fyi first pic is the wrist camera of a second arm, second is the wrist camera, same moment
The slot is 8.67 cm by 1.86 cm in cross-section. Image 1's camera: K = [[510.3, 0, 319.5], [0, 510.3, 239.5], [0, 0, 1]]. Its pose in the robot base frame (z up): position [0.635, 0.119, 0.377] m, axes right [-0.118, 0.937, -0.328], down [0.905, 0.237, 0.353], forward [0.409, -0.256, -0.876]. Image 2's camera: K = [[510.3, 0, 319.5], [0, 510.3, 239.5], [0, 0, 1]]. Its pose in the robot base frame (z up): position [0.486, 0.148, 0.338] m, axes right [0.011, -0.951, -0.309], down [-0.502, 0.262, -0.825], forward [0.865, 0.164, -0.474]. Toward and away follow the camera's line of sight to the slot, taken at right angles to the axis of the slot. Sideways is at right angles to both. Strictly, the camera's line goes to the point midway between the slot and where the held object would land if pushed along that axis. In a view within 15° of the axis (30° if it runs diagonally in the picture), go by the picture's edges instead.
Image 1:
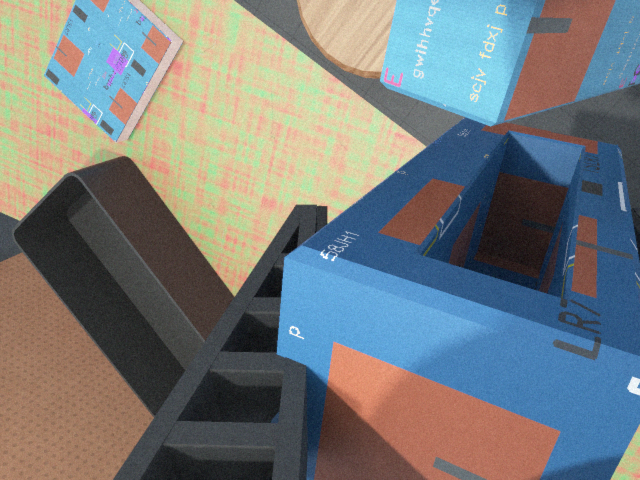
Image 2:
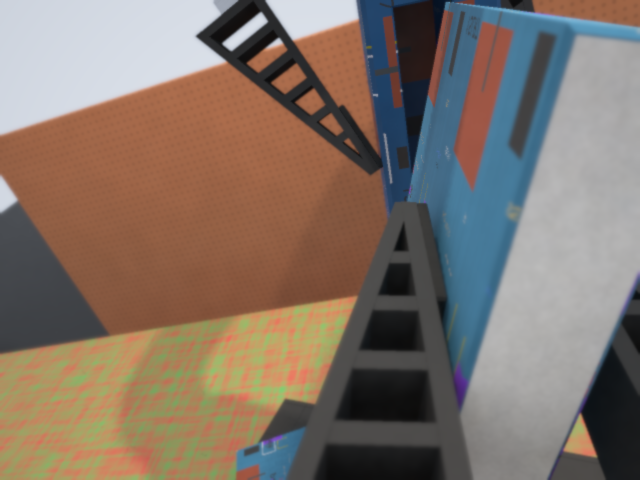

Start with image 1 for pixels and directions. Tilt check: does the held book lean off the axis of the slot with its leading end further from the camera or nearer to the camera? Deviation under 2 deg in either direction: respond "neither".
further
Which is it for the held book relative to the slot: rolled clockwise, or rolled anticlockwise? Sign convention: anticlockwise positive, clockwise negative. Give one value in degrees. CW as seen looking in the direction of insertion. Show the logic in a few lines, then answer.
Across its leading end, its midline runs from [519, 70] to [602, 94]
Matched to the slot, that would run from [515, 71] to [604, 92]
So it's rolled about 17° clockwise
Answer: -17
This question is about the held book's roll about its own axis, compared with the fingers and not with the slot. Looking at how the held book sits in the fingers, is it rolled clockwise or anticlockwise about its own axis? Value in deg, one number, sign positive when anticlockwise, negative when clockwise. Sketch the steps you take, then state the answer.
Across its leading end, its midline runs from [519, 70] to [602, 94]
Square in the fingers, that would run from [517, 70] to [603, 93]
So it's rolled about 6° clockwise
Answer: -6
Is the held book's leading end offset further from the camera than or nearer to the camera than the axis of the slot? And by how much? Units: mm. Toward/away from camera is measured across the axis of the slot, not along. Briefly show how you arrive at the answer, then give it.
Image 1: leading end at [558, 81], slot at [527, 182]
Image 2: leading end at [444, 150], slot at [434, 134]
Let g be the gap along the axis, d the offset away from image 1's camera, and s the offset to the right in image 1
s ≈ 0.2 mm
In image 1 it looks 18.6 mm out along the axis: 0.96 g + 0.28 d = 18.6
In image 2 it looks 6.1 mm out along the axis: 0.33 g + 0.87 d - 0.37 s = 6.1
Solving: g = 19.5 mm, d = -0.3 mm
Answer: 0.3 mm nearer
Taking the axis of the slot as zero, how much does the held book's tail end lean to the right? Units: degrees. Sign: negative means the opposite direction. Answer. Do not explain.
4
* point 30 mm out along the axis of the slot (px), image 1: [577, 18]
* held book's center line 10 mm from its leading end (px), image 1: [581, 22]
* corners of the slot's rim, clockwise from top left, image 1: [510, 131], [583, 145], [565, 297], [419, 252]
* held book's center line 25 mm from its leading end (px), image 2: [454, 176]
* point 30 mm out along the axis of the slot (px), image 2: [451, 161]
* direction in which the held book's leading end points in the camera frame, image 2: [0.11, -0.44, 0.89]
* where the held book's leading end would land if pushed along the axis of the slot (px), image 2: [433, 133]
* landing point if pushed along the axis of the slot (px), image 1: [528, 182]
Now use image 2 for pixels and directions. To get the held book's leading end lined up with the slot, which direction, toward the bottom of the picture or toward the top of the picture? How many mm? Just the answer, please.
0.1 mm down
